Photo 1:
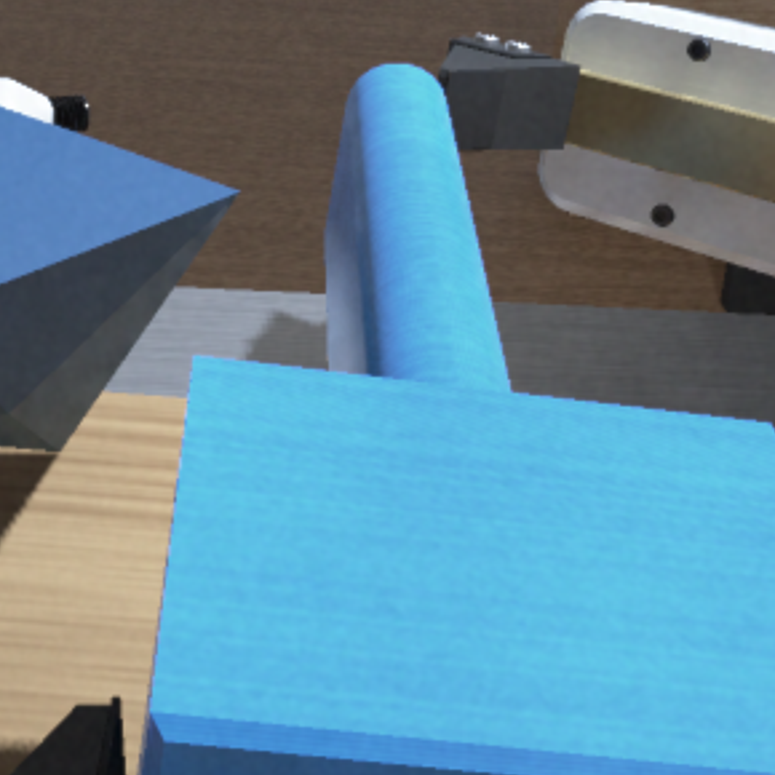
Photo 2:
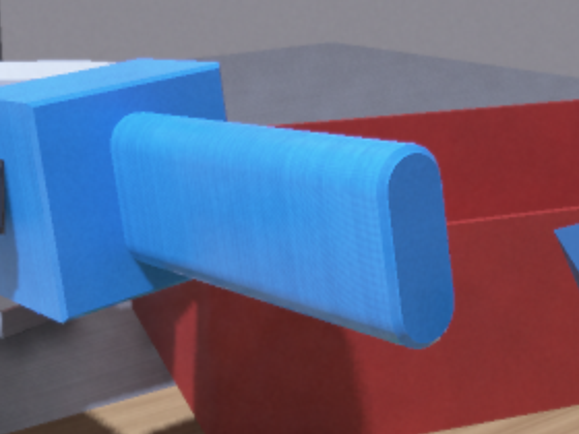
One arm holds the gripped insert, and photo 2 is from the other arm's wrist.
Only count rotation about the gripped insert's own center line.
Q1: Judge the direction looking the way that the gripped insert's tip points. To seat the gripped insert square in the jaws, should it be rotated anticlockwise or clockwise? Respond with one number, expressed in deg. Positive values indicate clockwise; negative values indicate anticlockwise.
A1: -8.7
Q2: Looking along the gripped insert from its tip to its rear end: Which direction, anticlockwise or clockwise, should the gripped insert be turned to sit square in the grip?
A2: clockwise
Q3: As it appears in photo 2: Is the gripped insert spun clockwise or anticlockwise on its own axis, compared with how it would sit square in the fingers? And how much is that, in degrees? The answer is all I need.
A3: 8.7° anticlockwise
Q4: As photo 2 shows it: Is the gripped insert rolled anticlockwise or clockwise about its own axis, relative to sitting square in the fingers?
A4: anticlockwise
